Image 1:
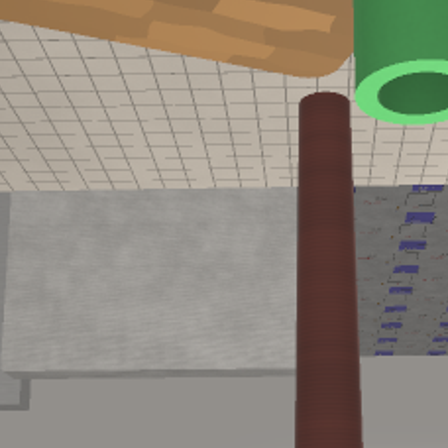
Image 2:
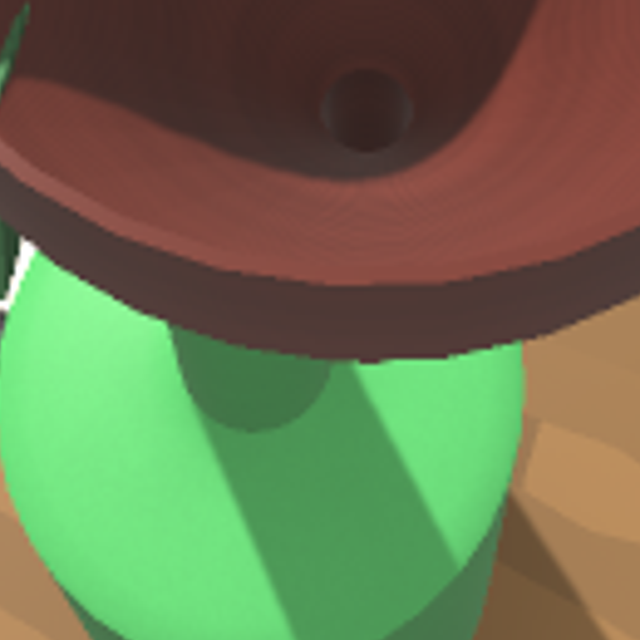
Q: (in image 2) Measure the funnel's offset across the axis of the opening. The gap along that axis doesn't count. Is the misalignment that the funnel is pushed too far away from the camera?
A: No

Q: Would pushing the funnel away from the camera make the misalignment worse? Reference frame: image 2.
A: No

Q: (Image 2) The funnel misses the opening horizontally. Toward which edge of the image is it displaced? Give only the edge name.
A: right

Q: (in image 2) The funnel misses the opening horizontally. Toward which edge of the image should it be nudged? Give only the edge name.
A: left
